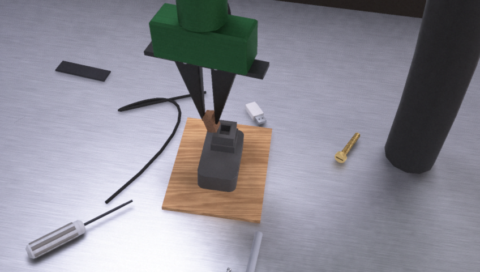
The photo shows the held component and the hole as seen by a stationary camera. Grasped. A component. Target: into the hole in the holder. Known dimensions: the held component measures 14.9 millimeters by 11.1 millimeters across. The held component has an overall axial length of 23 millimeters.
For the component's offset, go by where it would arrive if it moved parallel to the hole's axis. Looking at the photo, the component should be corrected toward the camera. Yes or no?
No
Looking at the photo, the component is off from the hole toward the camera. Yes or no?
Yes
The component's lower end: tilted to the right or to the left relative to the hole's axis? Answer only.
right
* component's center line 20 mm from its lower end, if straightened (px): (214, 116)
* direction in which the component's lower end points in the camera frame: [0.26, 0.69, 0.67]
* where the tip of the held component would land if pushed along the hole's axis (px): (214, 131)
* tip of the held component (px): (214, 128)
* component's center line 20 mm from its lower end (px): (209, 116)
